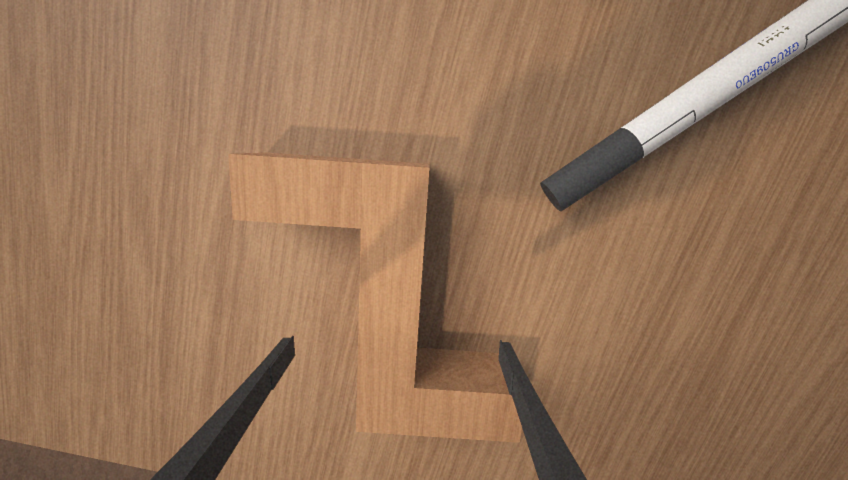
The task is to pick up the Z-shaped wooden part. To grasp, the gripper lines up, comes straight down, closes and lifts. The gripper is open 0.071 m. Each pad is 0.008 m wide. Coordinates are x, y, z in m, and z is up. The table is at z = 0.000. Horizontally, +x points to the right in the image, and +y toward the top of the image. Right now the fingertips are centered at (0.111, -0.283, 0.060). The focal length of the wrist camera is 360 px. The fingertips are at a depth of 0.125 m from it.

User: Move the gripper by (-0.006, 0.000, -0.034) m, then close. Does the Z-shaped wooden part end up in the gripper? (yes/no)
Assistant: yes

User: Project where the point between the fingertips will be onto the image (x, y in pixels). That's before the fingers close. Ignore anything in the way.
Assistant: (390, 305)

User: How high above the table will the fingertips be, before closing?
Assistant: 0.026 m

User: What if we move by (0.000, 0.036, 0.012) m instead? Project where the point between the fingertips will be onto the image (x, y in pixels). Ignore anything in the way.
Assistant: (390, 259)

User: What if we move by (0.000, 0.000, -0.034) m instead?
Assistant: (403, 306)
